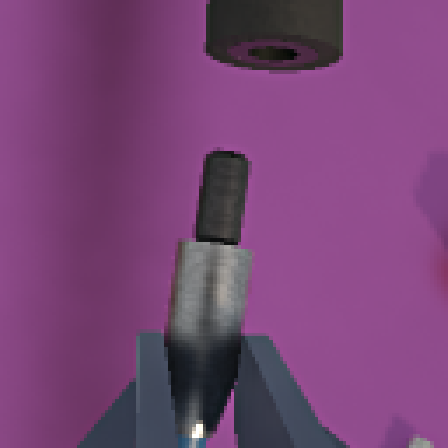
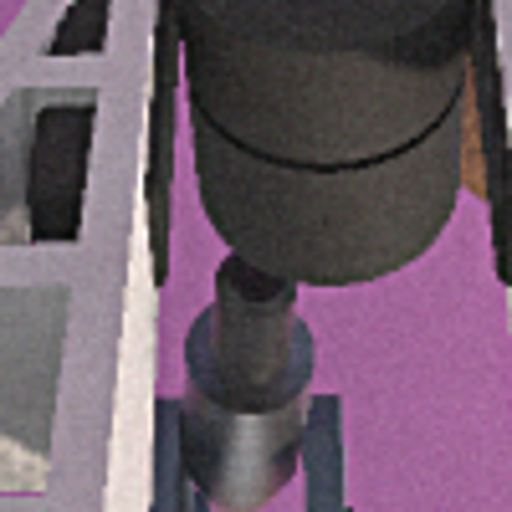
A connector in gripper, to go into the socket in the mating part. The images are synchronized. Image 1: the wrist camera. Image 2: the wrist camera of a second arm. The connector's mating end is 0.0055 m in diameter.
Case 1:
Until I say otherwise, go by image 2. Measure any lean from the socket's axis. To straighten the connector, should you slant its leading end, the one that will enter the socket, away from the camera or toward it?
away

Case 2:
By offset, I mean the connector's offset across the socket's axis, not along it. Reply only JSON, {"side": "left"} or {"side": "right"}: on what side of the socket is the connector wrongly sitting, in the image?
{"side": "left"}

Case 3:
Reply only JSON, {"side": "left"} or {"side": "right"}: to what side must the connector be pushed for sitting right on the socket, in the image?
{"side": "right"}

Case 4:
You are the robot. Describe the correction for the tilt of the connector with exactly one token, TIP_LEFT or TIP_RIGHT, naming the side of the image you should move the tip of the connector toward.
TIP_LEFT

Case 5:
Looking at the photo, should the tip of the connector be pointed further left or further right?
It should be pointed further left.

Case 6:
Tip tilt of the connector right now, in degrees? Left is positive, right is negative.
-4.9°
